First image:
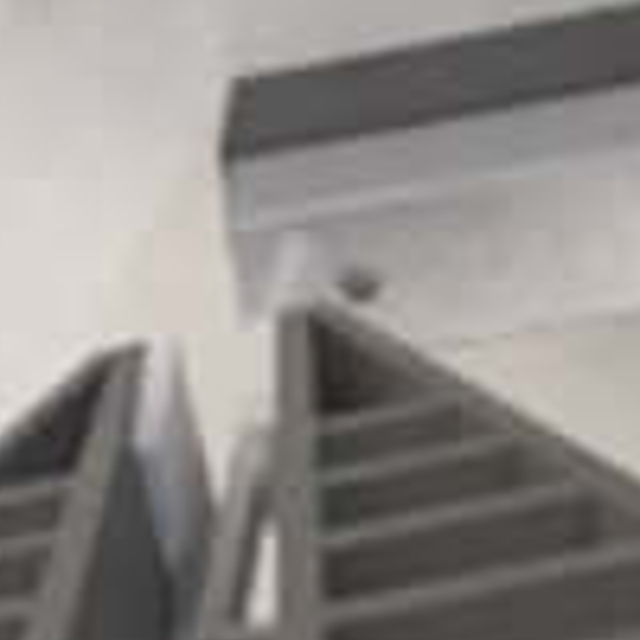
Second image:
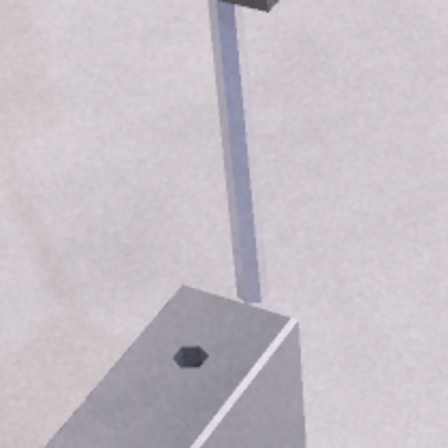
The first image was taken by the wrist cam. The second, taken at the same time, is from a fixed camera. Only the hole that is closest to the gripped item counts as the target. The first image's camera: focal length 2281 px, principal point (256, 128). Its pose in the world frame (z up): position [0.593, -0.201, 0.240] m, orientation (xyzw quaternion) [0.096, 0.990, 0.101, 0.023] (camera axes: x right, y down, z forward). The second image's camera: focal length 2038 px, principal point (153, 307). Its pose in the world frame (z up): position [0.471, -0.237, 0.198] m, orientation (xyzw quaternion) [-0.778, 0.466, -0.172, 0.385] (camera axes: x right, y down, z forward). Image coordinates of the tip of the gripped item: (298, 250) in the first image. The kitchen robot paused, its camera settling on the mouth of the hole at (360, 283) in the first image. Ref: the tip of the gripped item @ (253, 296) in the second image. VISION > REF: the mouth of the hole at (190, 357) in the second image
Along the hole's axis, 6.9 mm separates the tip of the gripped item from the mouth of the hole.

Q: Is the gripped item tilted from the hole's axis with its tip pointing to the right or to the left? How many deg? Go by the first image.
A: 4 deg right
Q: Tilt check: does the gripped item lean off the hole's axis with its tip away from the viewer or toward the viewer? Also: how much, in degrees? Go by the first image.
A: 4 deg toward
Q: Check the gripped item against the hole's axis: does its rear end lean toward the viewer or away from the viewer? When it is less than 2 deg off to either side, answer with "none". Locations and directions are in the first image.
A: Away
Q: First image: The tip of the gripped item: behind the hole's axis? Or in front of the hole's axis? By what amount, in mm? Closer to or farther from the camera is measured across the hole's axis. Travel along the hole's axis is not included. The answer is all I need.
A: 4.8 mm in front
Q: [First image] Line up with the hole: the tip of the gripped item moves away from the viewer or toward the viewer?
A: Away
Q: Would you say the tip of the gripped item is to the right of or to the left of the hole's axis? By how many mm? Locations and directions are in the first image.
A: 4.9 mm left
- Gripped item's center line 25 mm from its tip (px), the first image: (273, 369)
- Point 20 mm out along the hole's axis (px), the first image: (365, 358)
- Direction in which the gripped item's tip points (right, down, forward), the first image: [0.09, -0.27, 0.96]
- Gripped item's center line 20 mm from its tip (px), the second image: (236, 122)
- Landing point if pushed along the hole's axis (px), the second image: (257, 348)
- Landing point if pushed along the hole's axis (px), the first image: (299, 228)
